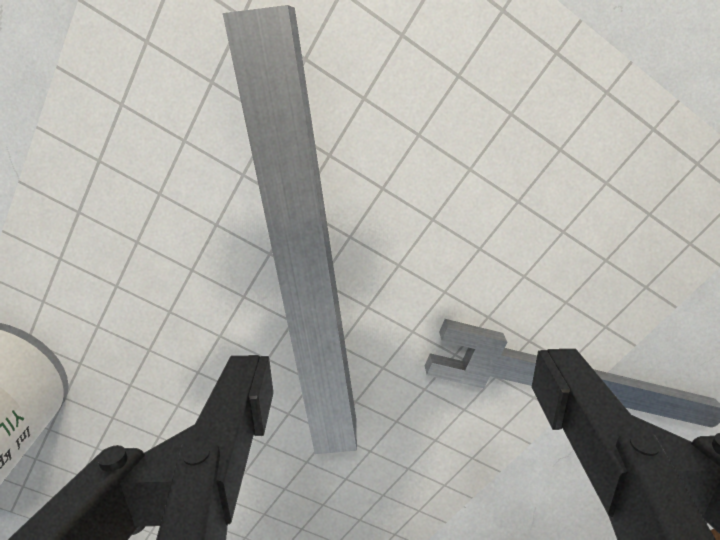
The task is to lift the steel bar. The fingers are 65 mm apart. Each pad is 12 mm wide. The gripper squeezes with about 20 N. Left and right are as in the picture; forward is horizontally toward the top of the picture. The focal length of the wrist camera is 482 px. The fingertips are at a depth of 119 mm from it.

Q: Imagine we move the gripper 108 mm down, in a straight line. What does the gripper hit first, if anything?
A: The steel bar

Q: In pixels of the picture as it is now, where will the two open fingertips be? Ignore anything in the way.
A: (309, 220) and (453, 216)

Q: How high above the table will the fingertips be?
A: 0 mm

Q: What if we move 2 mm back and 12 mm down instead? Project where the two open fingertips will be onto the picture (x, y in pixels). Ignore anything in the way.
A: (279, 351) and (517, 346)

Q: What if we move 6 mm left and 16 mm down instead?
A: (260, 336) and (494, 331)
